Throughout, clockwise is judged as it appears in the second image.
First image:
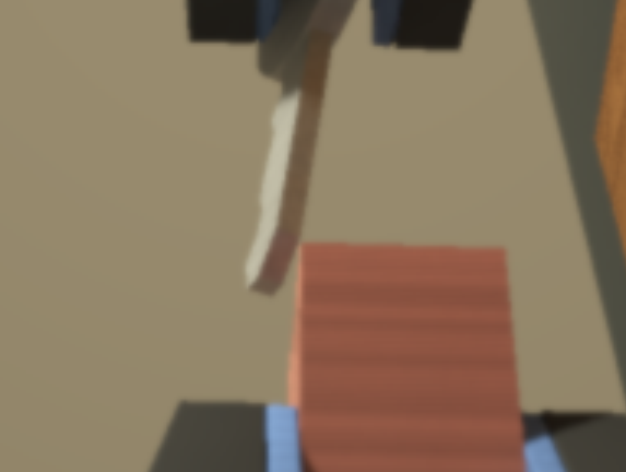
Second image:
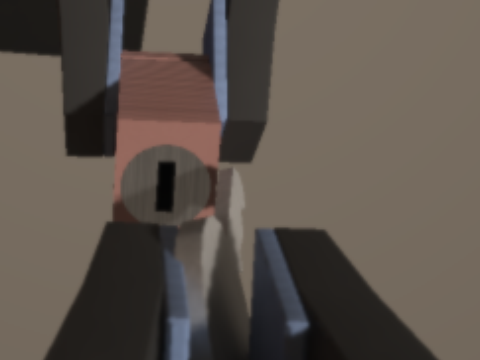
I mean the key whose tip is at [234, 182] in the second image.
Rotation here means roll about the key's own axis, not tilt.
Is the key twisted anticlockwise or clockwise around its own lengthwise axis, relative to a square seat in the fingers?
Anticlockwise

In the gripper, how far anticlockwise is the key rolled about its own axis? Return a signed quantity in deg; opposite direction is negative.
+19
